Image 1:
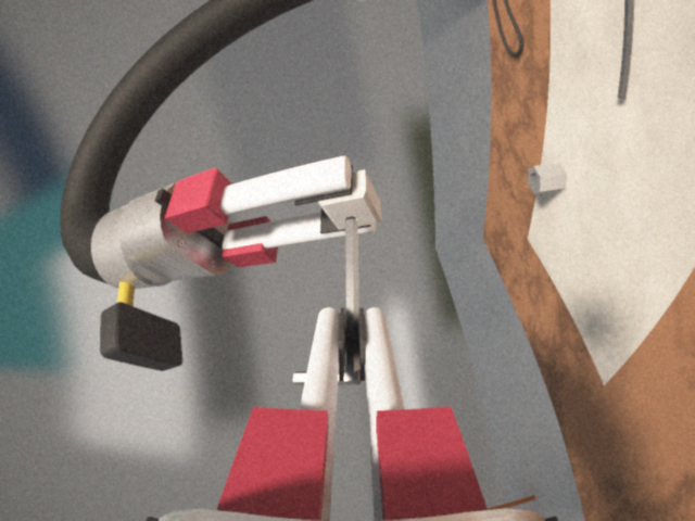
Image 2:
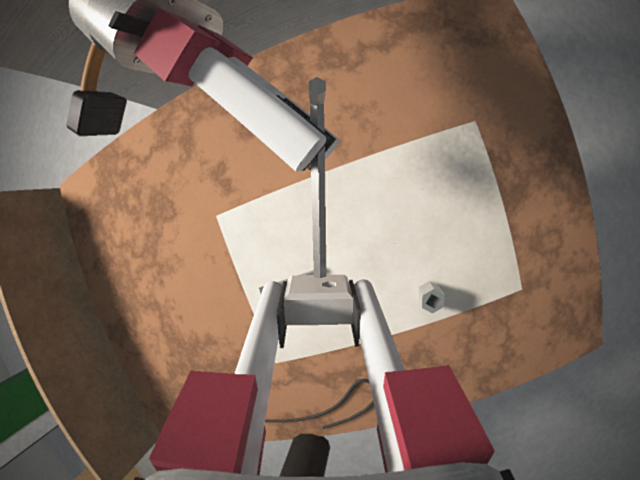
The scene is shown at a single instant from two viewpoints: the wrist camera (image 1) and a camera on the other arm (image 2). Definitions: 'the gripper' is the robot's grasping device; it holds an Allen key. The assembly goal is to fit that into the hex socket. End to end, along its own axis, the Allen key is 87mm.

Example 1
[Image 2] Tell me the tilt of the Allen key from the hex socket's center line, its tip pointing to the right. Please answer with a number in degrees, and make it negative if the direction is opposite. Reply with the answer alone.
+0.1
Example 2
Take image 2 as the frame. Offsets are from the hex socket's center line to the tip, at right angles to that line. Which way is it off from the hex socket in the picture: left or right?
Left
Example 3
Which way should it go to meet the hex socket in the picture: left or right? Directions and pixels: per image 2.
Right
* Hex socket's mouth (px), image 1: (351, 219)
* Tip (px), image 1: (351, 221)
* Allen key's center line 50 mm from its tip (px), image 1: (352, 309)
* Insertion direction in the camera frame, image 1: [0.00, -0.91, 0.42]
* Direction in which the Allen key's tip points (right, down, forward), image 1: [0.00, -0.91, 0.42]
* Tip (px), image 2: (320, 275)
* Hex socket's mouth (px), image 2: (328, 284)
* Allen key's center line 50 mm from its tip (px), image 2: (318, 172)
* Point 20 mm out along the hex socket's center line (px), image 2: (328, 245)
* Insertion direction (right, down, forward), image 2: [0.02, 0.96, 0.27]
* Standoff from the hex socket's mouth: 4.1 mm
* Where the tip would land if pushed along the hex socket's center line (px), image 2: (320, 283)
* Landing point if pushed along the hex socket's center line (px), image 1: (351, 215)
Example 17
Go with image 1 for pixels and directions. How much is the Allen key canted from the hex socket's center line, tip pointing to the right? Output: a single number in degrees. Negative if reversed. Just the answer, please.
-0.1
